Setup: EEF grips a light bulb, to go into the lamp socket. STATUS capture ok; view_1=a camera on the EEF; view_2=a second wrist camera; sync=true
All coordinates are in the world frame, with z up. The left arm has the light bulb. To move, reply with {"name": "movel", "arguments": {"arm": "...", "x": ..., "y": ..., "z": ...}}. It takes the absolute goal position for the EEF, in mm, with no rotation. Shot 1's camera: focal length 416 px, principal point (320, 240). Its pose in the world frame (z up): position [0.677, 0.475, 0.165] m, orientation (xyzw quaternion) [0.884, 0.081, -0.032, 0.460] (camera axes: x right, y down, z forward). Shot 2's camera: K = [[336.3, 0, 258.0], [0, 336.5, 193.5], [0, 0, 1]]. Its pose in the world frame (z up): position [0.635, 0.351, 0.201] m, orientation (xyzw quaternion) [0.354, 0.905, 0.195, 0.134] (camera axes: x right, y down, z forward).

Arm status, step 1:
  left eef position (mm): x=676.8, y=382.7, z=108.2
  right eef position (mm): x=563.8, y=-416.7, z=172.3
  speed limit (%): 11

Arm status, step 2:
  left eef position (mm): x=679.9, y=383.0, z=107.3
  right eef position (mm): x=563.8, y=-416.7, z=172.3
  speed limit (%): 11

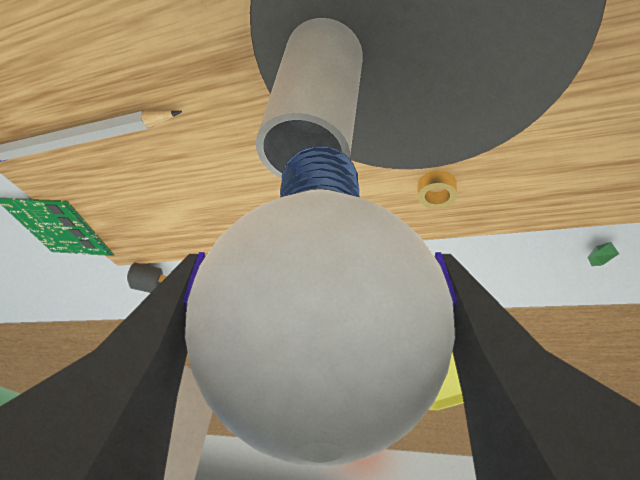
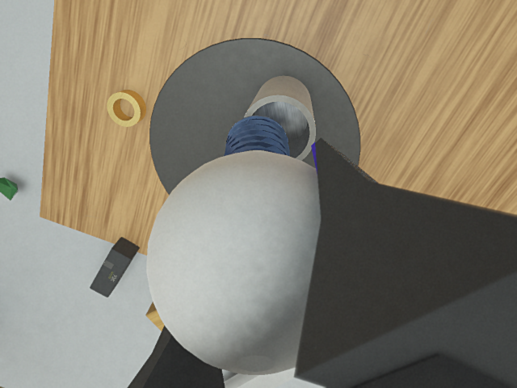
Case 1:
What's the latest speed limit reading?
11%
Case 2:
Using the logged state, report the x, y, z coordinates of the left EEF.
x=679.9, y=383.0, z=107.3
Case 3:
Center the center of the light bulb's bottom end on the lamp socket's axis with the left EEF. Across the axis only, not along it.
{"name": "movel", "arguments": {"arm": "left", "x": 672.6, "y": 387.4, "z": 107.3}}
